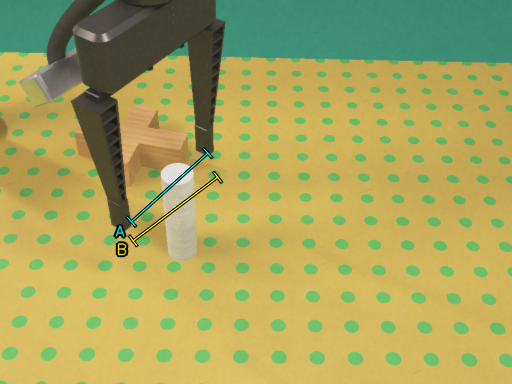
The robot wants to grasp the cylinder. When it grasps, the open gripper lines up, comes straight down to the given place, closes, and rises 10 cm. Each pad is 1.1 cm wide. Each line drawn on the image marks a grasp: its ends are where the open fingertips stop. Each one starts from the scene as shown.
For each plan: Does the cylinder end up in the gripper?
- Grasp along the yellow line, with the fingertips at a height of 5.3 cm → Yes
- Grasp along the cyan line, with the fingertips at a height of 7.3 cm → Yes
